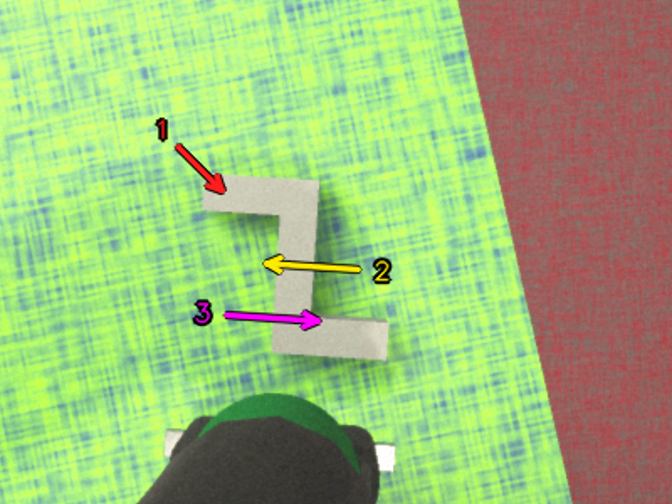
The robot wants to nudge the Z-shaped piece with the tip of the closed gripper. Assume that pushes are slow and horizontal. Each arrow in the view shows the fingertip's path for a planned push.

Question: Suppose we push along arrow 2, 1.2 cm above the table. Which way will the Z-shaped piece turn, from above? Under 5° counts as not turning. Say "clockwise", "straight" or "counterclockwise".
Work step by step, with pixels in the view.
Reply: The push goes from [358, 269] to [266, 263].
In the view, it goes mostly left.
The center of mass is at [295, 265].
The push's line passes through the center of mass.
Pushing left, through the center of mass, slides it with almost no turn.
Answer: straight
